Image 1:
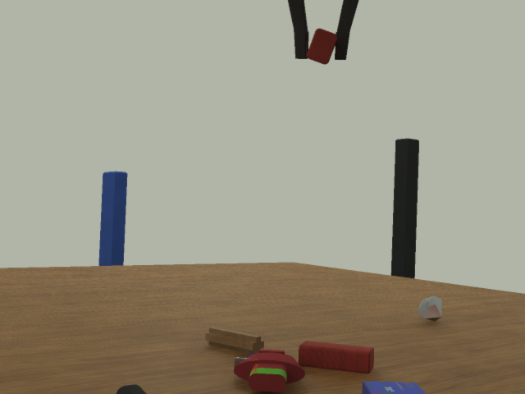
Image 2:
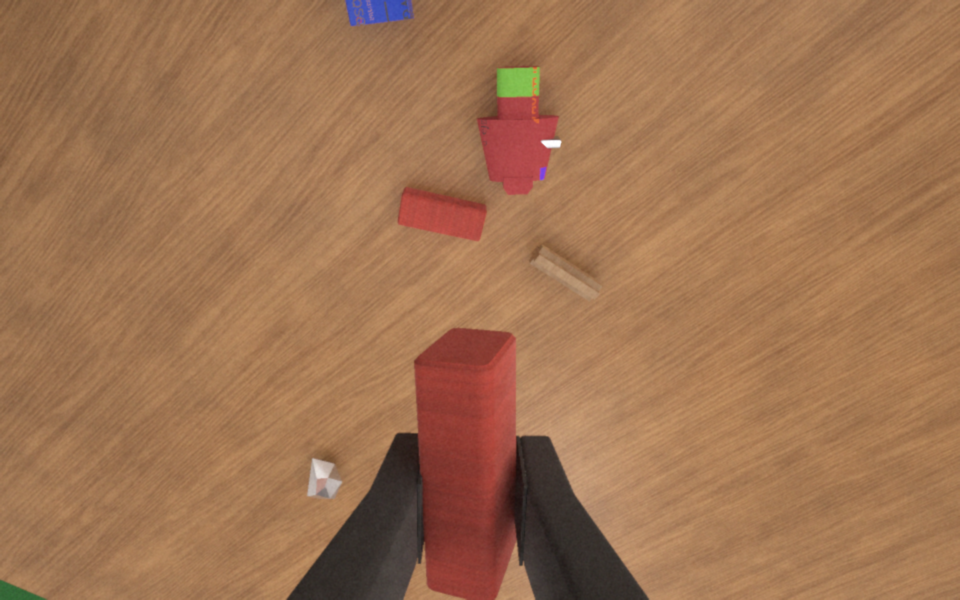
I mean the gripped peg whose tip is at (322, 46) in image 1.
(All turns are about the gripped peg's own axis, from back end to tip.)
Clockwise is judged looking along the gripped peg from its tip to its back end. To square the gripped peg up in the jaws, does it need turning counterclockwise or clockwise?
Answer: Counterclockwise

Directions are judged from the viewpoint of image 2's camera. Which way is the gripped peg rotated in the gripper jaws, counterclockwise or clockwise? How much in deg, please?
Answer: Clockwise, 18 degrees

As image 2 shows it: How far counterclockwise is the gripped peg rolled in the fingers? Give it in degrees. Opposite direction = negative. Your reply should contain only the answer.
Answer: -18
